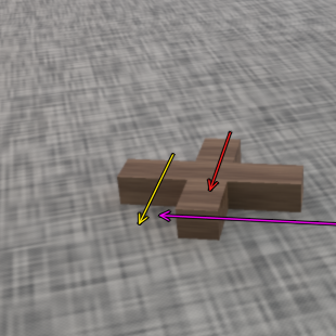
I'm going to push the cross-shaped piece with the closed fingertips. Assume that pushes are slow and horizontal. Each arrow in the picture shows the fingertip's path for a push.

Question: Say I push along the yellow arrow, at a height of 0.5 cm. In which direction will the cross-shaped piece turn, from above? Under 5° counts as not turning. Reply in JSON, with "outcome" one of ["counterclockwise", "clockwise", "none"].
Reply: {"outcome": "counterclockwise"}
